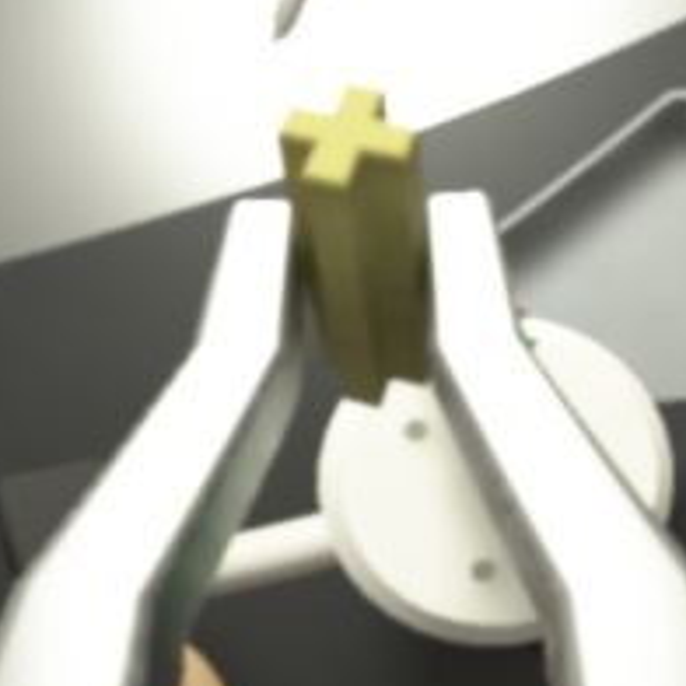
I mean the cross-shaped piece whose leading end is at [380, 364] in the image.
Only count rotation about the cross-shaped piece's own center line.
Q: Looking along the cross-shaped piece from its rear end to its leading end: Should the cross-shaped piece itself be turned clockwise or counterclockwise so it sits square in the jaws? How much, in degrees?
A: Counterclockwise, 17 degrees
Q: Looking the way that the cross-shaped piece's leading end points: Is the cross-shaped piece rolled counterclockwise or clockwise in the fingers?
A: Clockwise
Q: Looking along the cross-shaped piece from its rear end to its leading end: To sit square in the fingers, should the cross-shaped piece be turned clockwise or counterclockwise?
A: Counterclockwise
